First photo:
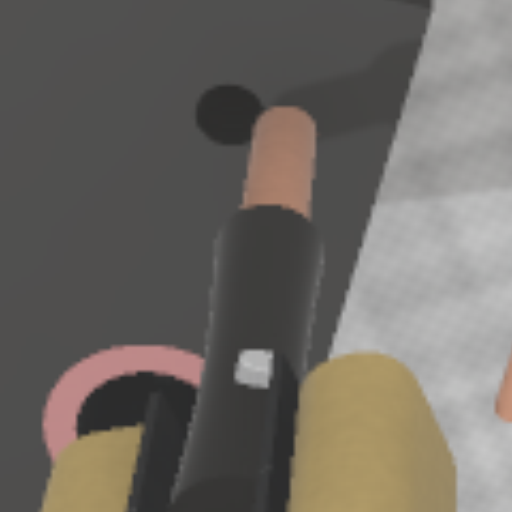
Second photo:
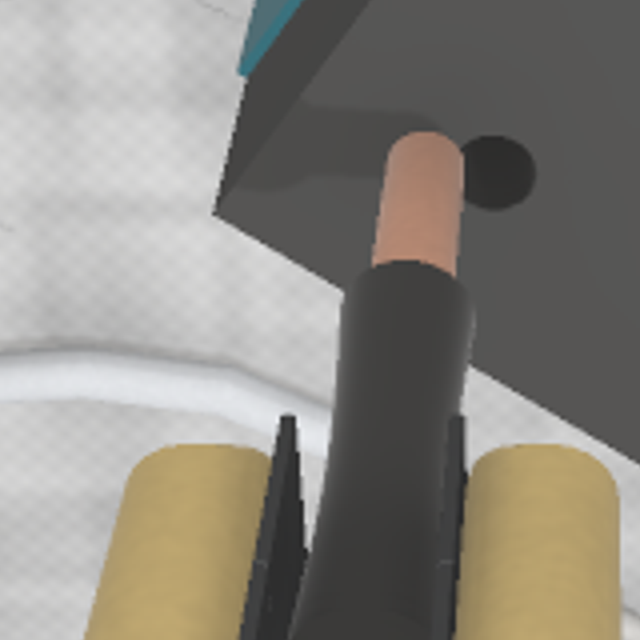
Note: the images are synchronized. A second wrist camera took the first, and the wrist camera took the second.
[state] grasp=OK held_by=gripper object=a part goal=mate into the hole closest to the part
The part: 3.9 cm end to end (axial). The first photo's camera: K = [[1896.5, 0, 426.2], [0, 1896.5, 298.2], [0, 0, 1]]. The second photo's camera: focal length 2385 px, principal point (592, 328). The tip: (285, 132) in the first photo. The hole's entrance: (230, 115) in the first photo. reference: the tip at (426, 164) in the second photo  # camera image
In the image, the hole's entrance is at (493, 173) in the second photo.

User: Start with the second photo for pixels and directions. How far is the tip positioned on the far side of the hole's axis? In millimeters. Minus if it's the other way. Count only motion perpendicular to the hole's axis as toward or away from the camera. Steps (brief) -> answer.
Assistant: The second photo: tip at (426, 164), hole at (493, 173)
The first photo: tip at (285, 132), hole at (230, 115)
Let g be the gap along the axis, d the offset away from the second photo's camera, and s the offset to the right in the second photo
s ≈ -3.5 mm
In the second photo it looks -0.3 mm out along the axis: 0.49 g + 0.87 d + 0.02 s = -0.3
In the first photo it looks 0.3 mm out along the axis: 0.48 g - 0.77 d + 0.42 s = 0.3
Solving: g = 1.7 mm, d = -1.2 mm
Answer: -1.2
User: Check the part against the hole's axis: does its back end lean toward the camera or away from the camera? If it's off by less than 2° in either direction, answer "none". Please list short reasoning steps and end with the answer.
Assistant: Tip at (426, 164)
30 mm back along its center line: (382, 525)
If it were straight, that would be at (389, 524)
The difference has a component of 1.9 px away from the camera
At about 19.6 px/mm, that's 1.9 / 19.6 = 0.1 mm
Its back end leans asin(0.1 / 30) = 0° that way
Answer: none
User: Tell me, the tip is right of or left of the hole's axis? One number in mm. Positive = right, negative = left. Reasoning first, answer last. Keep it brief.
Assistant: Tip at (426, 164), hole at (493, 173)
Gap along the axis ≈ 1.7 mm
Pushed straight in, it lands at (427, 148)
Its miss has a component of 67.3 px left
Scale that way ≈ 19.34 px/mm
Offset = 67.3 / 19.34 = 3.5 mm
Answer: -3.5
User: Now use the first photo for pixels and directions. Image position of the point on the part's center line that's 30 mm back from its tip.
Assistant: (248, 414)
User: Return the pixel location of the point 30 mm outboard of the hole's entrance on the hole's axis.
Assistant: (174, 392)
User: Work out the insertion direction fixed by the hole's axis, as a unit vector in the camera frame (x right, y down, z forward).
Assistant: [0.01, -0.55, 0.84]
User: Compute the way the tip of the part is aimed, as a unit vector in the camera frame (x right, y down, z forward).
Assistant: [0.00, -0.55, 0.84]
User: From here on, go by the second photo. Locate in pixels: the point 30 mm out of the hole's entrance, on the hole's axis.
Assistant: (474, 527)
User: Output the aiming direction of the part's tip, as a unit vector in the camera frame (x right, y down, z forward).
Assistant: [0.00, -0.55, 0.84]
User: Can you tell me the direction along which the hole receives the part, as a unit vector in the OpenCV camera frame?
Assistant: [-0.01, -0.54, 0.84]
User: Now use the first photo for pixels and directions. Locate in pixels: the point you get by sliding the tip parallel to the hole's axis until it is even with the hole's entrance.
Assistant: (287, 119)
